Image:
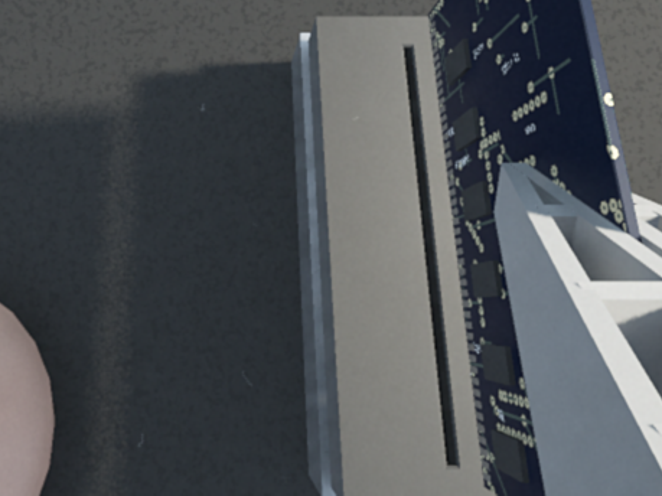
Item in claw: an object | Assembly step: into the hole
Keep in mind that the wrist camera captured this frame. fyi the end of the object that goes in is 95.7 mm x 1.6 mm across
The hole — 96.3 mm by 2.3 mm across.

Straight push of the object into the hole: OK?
Yes. It's lined up and straight, so slide it straight in.

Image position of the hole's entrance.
(427, 234)

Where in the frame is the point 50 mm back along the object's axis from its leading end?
(576, 180)

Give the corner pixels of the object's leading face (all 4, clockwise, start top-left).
(428, 24), (435, 24), (490, 471), (482, 471)

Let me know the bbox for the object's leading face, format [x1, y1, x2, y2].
[428, 24, 490, 471]

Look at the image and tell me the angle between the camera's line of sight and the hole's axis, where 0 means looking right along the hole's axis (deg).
18°

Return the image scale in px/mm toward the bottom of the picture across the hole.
4.5

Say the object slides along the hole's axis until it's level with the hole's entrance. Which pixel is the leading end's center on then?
(427, 233)
